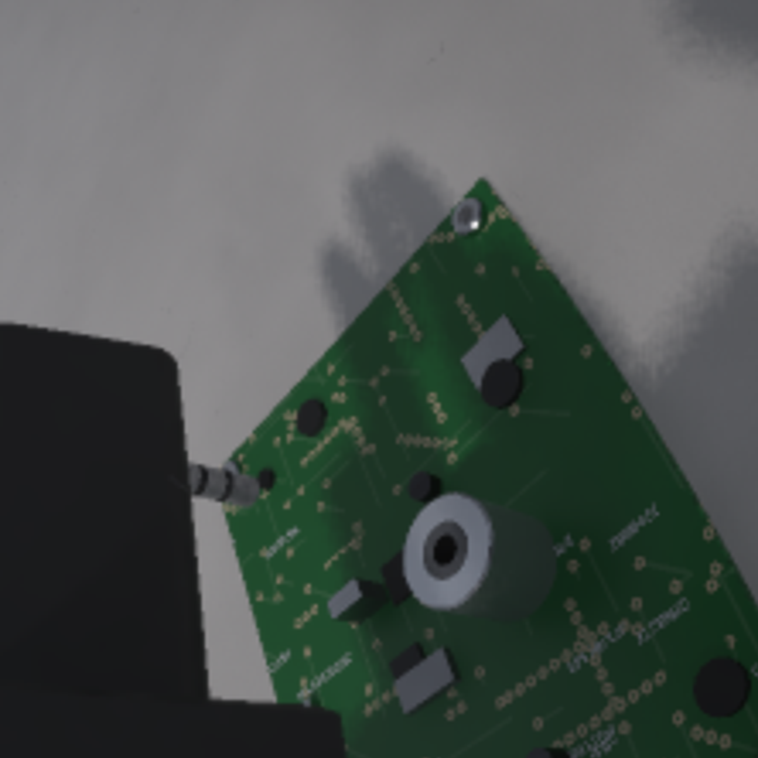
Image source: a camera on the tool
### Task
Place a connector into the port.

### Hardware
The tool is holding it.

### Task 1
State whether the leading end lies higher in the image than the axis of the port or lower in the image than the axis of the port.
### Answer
Higher
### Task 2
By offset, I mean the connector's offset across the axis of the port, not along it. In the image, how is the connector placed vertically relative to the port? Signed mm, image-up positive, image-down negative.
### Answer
+0.7 mm
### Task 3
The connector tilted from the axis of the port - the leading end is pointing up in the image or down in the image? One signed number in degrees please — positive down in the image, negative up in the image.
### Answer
-2
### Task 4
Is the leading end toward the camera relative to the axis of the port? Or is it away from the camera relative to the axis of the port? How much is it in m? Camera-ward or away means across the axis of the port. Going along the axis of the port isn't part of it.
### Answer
Away, 0.0019 m
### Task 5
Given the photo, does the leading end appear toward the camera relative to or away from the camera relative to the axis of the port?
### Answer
Away
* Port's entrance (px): (445, 550)
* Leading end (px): (252, 492)
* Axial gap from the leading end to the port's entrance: 0.0316 m
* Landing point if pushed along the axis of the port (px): (436, 542)
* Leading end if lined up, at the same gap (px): (261, 501)
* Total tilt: 3°
